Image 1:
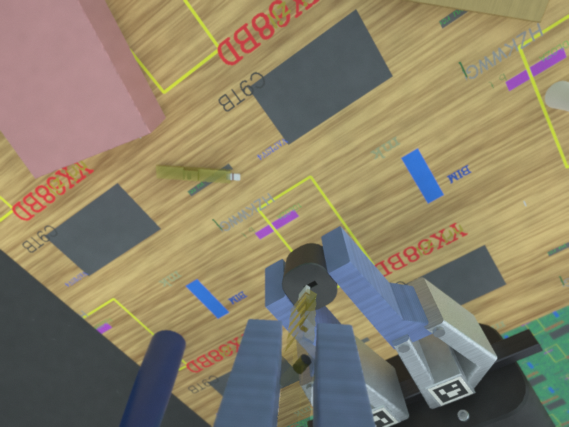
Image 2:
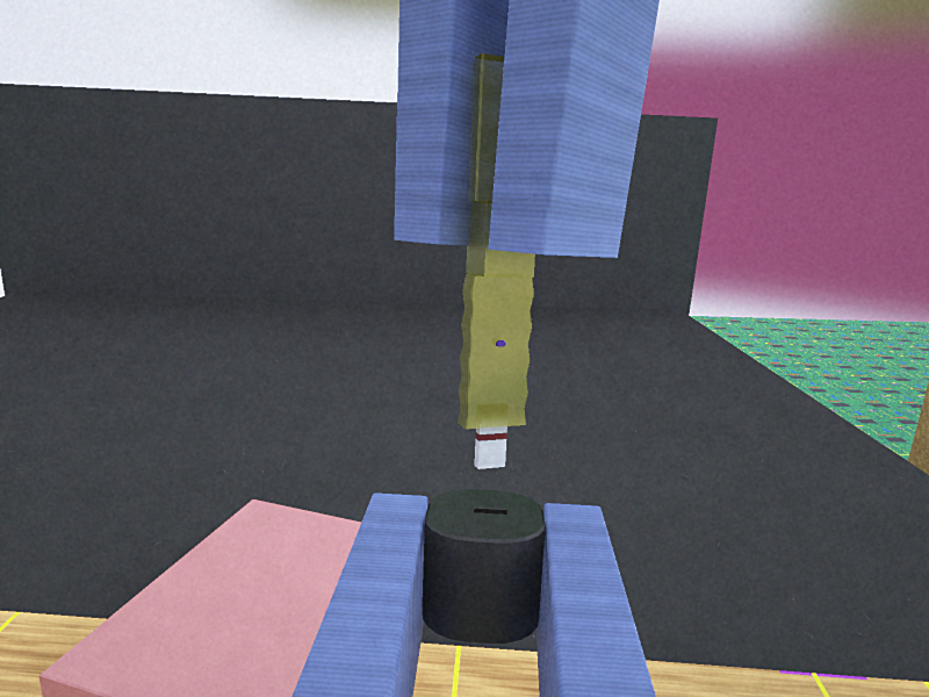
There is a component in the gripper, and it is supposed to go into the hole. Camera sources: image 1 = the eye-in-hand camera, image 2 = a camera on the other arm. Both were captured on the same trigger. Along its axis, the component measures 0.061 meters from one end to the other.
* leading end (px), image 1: (304,290)
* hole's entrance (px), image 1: (310,285)
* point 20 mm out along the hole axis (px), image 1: (308,320)
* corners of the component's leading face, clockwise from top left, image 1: (306,284), (310,286), (302,296), (298,294)
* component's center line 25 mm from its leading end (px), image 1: (300,338)
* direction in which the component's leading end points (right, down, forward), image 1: [0.09, -0.38, 0.92]
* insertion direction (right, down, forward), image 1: [0.09, -0.38, 0.92]
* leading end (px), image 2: (489,466)
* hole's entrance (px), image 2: (490,510)
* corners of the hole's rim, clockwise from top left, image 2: (474,507), (506,509), (506,514), (473,512)
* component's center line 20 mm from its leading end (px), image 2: (495,341)
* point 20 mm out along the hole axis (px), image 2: (496,385)
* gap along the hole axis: 6.3 mm
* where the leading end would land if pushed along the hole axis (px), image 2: (487,503)
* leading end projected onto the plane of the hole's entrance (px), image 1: (305,280)

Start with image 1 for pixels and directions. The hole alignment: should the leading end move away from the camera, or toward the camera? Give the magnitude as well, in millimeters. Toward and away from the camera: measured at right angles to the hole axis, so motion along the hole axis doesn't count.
1.9 mm away

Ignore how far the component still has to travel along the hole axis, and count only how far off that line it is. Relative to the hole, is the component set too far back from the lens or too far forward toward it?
Too far forward toward the lens, 1.9 mm.

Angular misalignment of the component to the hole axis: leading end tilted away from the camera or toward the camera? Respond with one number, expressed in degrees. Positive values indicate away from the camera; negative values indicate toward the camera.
0

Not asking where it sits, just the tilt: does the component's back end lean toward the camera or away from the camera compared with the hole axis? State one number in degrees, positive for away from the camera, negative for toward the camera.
0

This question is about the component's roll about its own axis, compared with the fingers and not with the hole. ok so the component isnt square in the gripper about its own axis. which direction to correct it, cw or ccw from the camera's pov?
ccw

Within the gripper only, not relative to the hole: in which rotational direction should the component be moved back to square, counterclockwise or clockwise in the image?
Counterclockwise

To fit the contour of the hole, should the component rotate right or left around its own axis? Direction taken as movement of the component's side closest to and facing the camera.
right
